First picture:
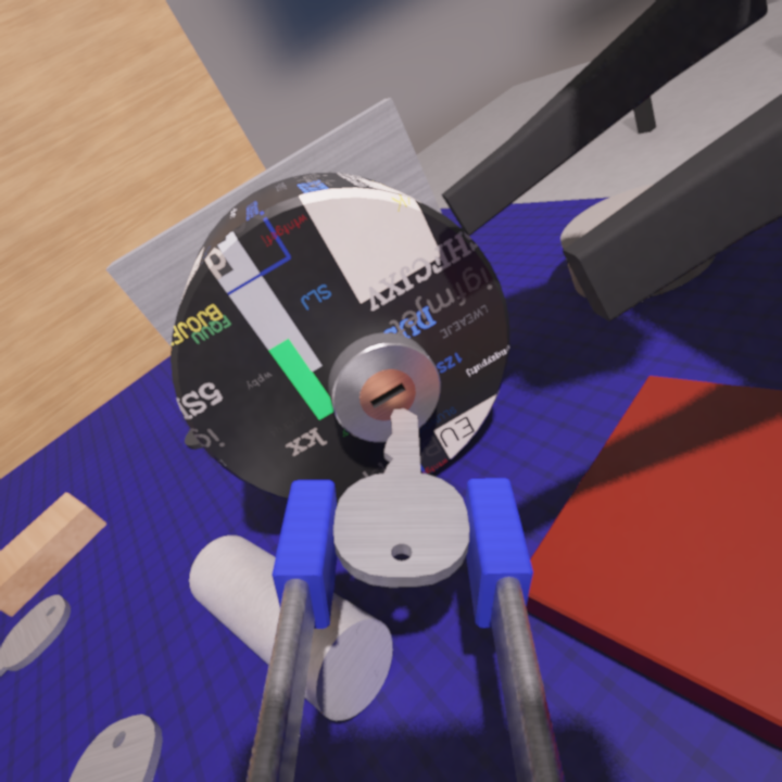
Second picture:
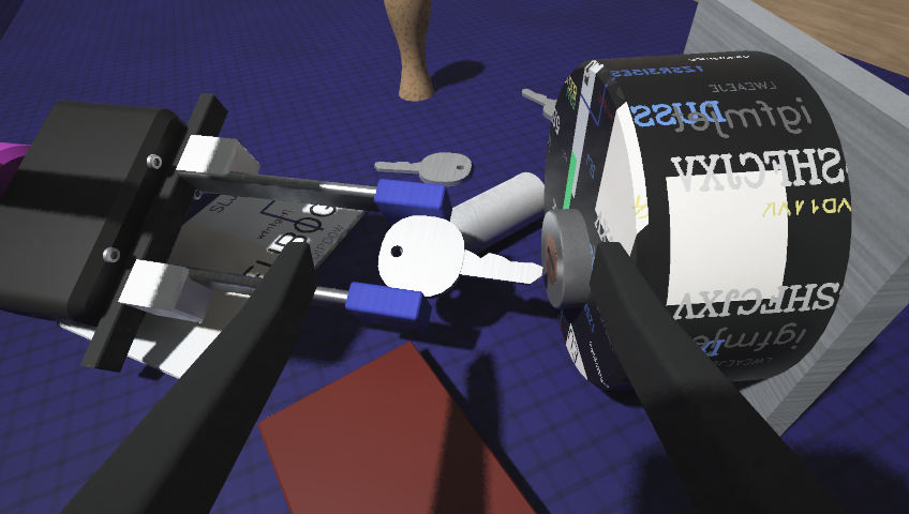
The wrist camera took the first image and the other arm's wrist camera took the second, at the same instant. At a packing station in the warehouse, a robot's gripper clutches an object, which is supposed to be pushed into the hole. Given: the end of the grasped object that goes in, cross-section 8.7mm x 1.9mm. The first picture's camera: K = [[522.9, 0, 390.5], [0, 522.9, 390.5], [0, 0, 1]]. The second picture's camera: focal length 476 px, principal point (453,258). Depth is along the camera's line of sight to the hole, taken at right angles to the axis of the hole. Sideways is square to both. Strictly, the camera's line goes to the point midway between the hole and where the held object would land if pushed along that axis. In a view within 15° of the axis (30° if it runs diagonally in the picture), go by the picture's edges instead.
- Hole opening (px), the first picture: (388,395)
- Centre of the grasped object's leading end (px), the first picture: (399,412)
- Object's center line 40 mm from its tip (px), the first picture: (401,537)
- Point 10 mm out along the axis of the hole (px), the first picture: (397,414)
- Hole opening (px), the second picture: (551,259)
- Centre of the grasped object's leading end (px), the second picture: (542,272)
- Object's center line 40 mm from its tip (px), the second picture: (412,255)
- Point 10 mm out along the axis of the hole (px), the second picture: (516,261)
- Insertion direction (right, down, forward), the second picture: [1.00, -0.07, 0.01]
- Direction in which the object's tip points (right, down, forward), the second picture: [0.97, 0.13, -0.18]
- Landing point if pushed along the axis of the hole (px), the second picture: (549,271)
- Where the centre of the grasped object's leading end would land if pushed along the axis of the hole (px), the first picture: (397,408)

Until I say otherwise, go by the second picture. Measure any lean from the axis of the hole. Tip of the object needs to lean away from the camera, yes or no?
Yes

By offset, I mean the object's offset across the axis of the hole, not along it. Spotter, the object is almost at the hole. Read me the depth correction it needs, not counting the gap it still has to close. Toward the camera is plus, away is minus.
+3.1 mm

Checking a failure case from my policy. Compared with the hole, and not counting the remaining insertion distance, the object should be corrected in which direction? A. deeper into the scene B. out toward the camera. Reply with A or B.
B

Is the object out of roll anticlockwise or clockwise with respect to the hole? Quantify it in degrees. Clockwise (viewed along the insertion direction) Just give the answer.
Clockwise, 25°
